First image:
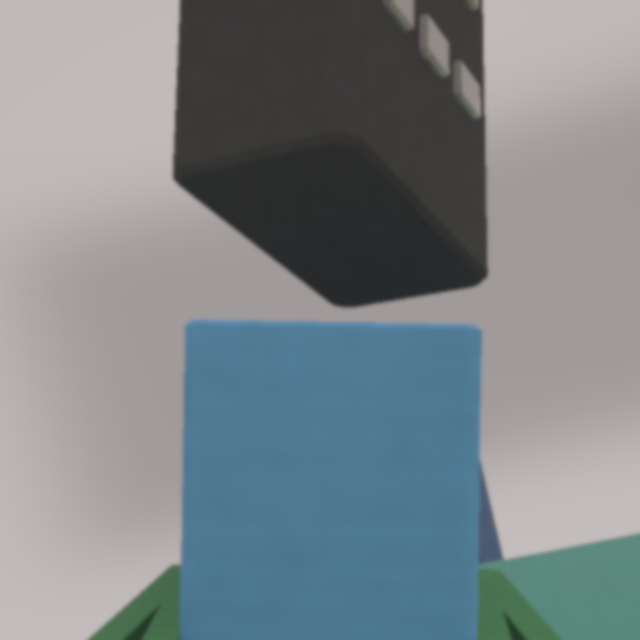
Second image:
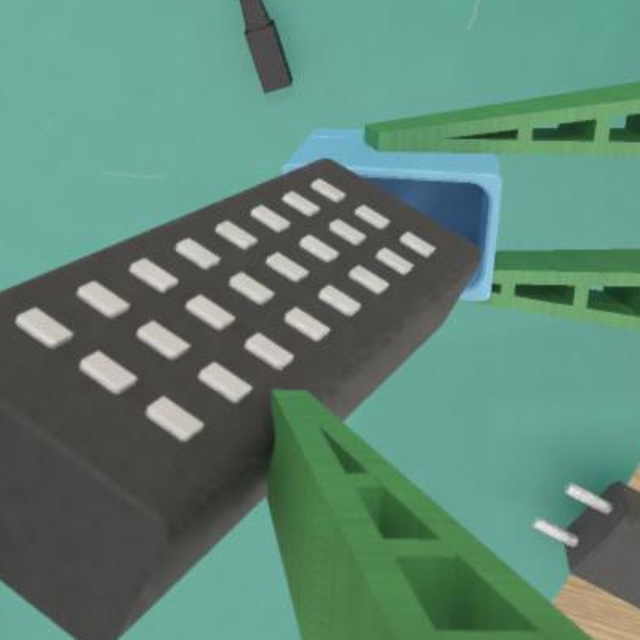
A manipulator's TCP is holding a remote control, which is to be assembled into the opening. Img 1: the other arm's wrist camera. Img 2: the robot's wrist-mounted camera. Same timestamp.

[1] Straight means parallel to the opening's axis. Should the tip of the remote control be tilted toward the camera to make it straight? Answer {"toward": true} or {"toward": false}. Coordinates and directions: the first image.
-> {"toward": false}
